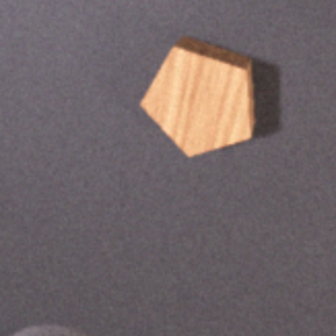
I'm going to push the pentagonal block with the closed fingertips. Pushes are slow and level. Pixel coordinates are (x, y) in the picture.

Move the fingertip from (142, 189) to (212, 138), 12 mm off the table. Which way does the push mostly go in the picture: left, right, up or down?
right

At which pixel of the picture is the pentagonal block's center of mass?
(203, 97)

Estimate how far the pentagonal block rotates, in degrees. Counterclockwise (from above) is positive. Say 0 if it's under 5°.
25
